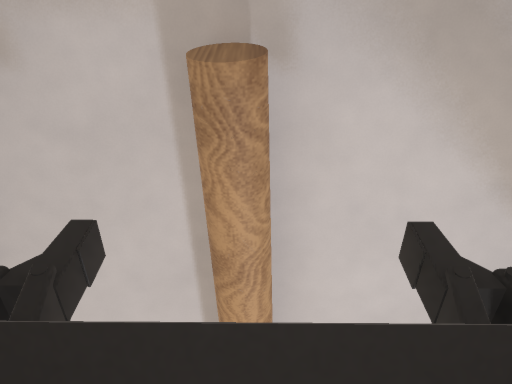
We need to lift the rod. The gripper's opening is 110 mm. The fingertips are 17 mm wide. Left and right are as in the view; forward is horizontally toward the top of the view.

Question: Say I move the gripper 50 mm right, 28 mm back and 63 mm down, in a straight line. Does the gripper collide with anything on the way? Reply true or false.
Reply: true

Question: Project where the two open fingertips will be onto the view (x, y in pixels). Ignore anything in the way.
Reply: (243, 205) and (449, 206)
